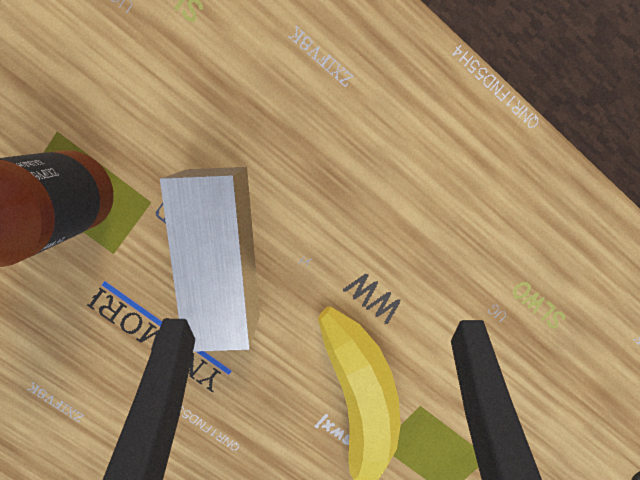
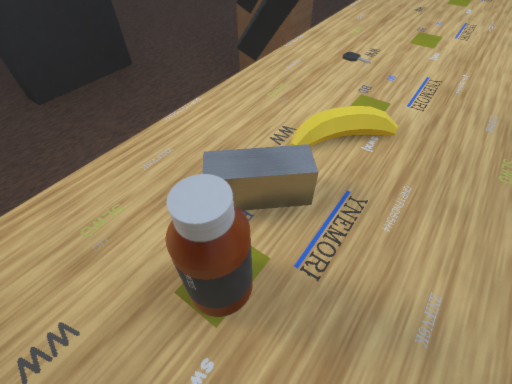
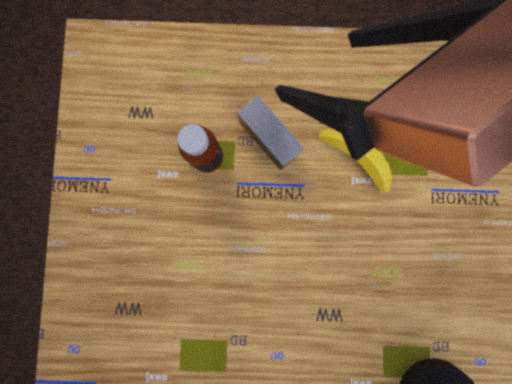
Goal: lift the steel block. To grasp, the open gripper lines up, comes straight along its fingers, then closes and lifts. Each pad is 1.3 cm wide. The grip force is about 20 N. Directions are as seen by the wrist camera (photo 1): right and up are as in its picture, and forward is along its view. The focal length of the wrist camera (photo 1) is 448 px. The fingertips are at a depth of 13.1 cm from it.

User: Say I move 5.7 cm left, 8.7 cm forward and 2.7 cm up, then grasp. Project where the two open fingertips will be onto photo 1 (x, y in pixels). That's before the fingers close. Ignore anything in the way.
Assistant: (125, 238) and (282, 239)

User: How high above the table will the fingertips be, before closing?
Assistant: 2.1 cm

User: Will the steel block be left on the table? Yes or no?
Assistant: No

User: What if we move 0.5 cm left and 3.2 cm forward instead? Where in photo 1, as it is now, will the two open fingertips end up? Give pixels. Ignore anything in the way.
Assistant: (203, 312) and (415, 313)

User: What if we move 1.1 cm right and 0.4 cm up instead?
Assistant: (230, 316) and (494, 318)

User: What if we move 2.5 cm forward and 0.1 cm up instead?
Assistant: (211, 313) and (433, 314)

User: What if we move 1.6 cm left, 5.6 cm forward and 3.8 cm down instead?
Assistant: (191, 393) and (376, 395)

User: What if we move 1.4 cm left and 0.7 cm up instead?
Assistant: (142, 307) and (405, 308)

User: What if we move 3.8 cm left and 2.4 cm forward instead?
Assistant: (102, 316) and (324, 317)

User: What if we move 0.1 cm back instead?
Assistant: (191, 330) and (455, 331)
